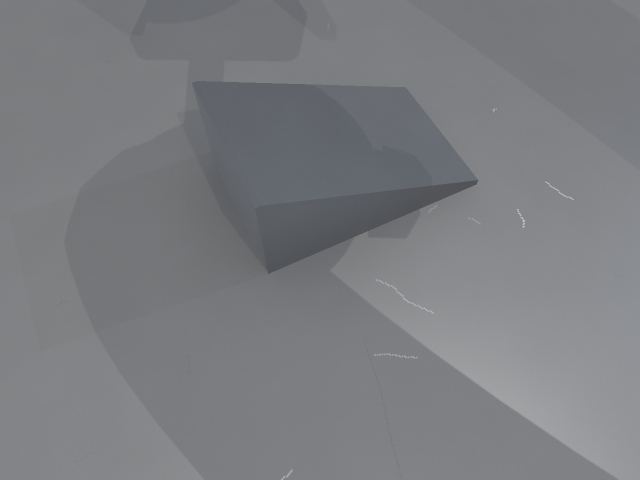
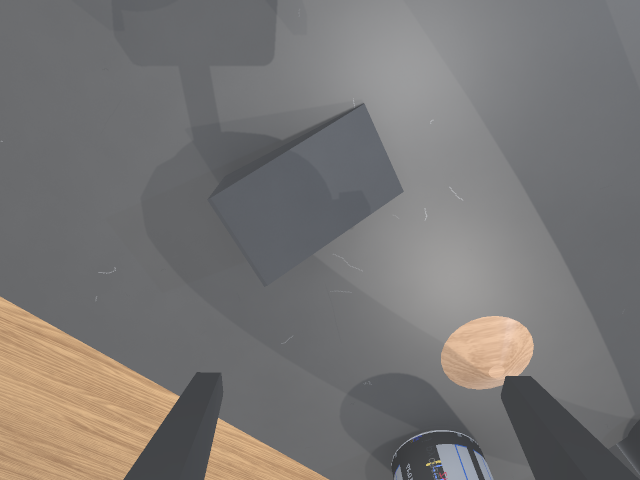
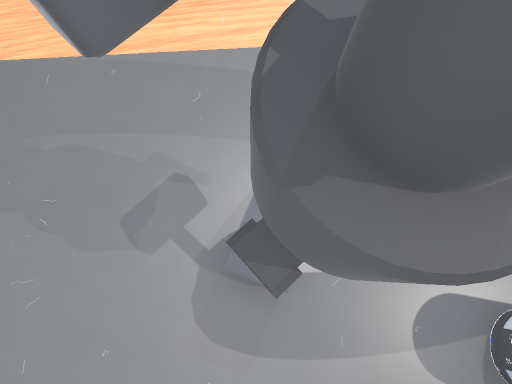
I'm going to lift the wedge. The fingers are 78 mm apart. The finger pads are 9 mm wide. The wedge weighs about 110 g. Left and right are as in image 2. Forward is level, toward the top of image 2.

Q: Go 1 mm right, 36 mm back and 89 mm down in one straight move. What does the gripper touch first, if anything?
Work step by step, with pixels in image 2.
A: Path of the gripper's tip: [363, 383] to [345, 311]
Height above the table: 149 mm to 61 mm
Nothing is in the way.
Answer: Nothing
